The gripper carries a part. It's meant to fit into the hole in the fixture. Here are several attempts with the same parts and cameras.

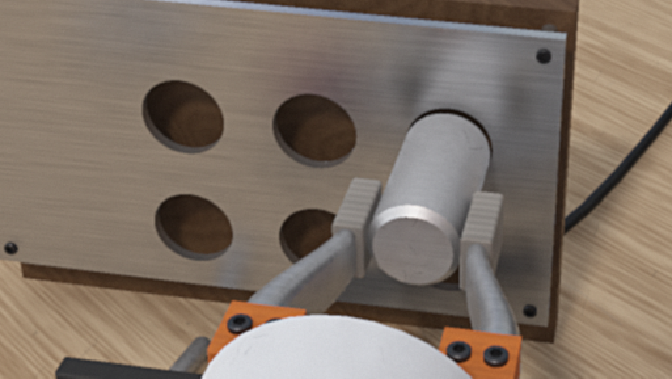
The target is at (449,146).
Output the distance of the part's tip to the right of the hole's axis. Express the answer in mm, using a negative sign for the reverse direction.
0
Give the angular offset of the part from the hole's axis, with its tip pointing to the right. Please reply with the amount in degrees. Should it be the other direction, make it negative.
0
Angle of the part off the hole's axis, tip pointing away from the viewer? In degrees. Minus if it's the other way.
0
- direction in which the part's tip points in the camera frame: [0.14, -0.45, 0.88]

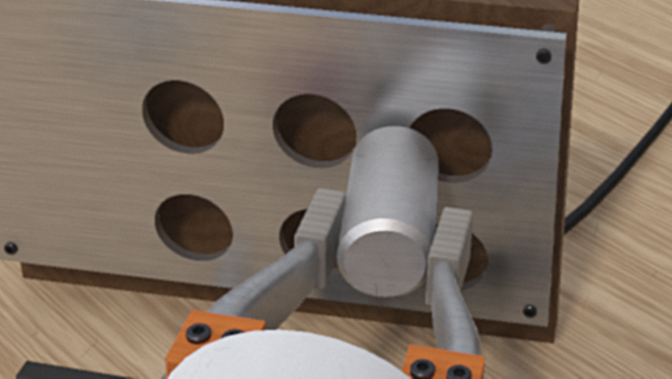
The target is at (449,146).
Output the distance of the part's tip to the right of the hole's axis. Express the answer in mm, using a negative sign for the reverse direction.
-13
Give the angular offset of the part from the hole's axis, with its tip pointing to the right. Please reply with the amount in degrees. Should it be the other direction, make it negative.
-9
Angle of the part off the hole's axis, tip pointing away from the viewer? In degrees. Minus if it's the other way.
+3
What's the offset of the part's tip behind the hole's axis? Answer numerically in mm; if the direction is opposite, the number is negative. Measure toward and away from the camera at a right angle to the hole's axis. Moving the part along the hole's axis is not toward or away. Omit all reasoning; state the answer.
+10
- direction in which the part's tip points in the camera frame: [-0.02, -0.45, 0.89]

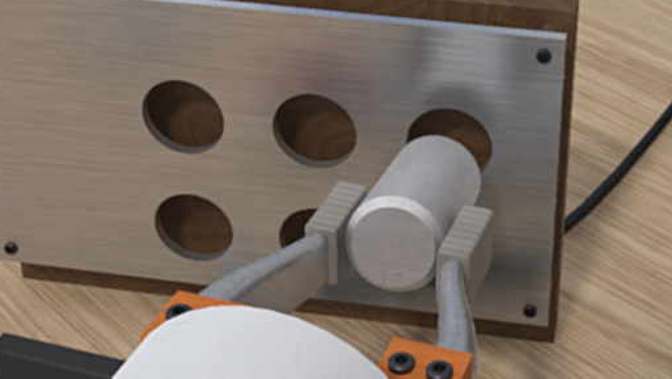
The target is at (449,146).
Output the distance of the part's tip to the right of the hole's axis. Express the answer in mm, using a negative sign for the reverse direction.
0
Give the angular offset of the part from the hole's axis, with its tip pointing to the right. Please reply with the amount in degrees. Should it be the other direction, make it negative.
+6
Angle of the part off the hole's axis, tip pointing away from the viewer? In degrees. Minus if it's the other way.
+12
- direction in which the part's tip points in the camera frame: [0.17, -0.24, 0.96]

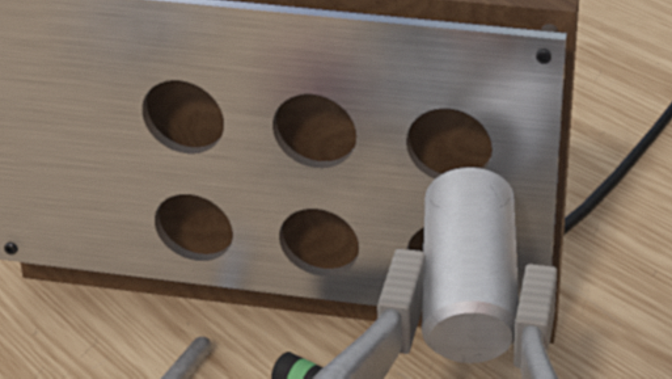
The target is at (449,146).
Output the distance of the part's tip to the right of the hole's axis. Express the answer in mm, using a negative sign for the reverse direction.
+10
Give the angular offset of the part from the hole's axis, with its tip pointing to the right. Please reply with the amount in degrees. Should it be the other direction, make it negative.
-13
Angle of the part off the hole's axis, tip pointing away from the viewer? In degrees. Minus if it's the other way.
-10
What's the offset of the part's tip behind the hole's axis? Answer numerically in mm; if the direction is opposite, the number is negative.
+5
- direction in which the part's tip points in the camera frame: [-0.03, -0.64, 0.77]

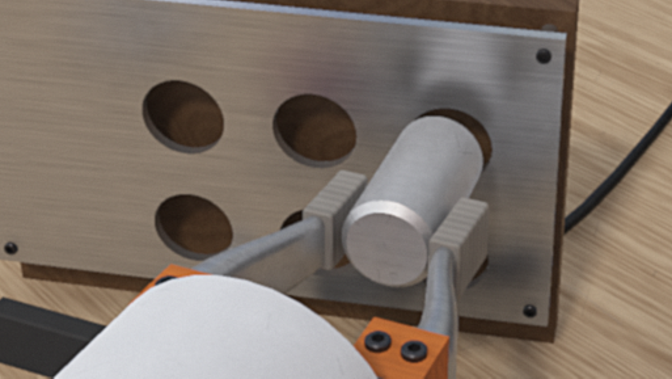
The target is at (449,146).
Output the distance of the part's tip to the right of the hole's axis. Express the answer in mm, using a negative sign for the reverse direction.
-1
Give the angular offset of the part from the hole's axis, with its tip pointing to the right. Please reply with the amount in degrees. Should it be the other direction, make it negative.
+6
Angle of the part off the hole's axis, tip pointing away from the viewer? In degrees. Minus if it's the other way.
+1
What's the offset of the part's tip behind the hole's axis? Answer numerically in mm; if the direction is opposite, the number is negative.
-4
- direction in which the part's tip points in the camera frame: [0.23, -0.39, 0.89]

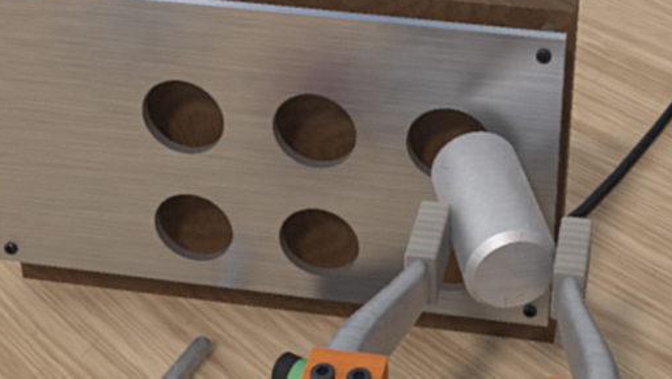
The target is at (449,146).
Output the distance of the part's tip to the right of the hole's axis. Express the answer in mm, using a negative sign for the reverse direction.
+8
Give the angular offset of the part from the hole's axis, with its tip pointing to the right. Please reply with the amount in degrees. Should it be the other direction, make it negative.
-21
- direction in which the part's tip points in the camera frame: [-0.23, -0.46, 0.85]

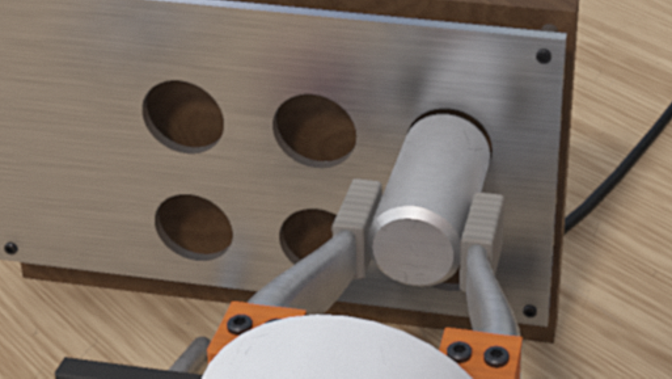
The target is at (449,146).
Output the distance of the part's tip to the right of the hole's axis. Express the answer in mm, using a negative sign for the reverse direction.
0
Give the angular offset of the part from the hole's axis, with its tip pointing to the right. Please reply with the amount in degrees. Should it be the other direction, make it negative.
0
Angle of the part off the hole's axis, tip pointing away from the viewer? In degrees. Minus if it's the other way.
0
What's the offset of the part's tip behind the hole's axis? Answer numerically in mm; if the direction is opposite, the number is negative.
0
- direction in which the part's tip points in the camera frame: [0.14, -0.45, 0.88]
